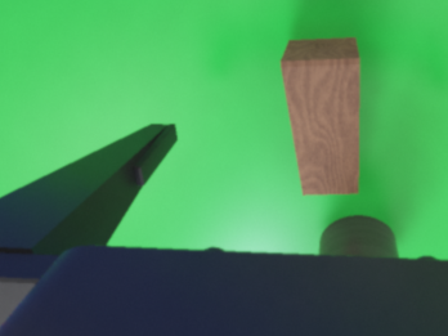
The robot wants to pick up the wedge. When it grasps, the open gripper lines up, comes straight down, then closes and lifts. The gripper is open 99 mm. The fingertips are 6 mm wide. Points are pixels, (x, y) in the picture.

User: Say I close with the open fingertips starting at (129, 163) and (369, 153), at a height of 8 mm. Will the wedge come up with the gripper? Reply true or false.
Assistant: false
